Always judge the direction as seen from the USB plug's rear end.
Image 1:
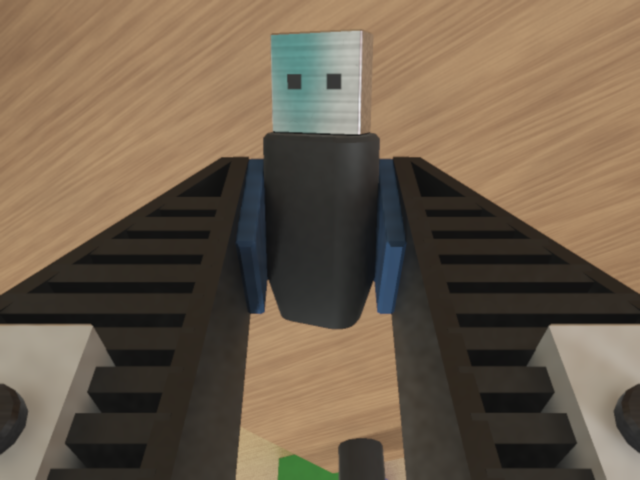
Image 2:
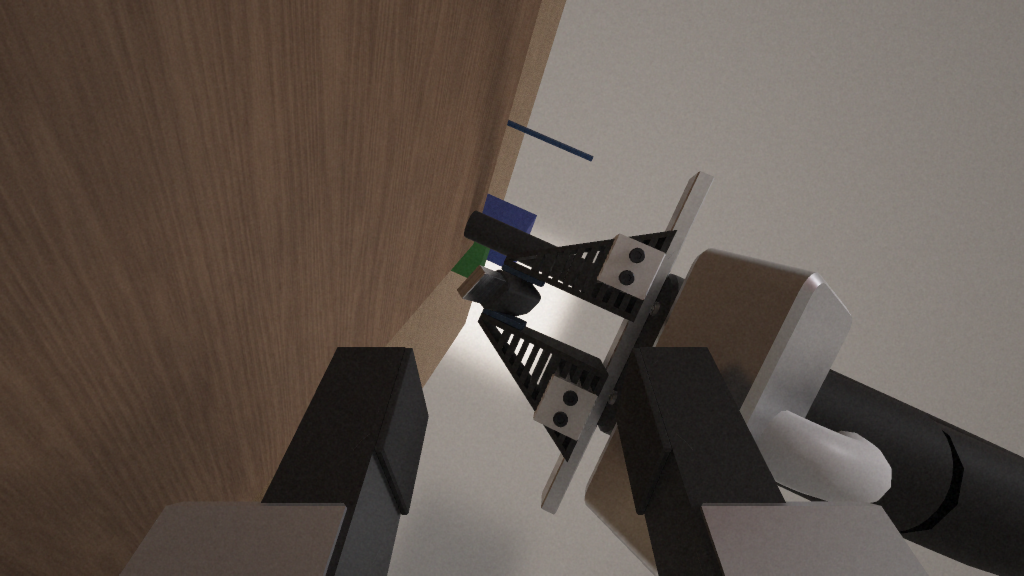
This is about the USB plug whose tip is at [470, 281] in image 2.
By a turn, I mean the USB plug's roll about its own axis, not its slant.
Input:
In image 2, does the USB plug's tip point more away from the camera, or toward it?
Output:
Toward
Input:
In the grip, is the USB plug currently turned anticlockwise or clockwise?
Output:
Anticlockwise
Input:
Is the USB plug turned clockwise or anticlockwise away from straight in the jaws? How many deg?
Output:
Anticlockwise, 24°
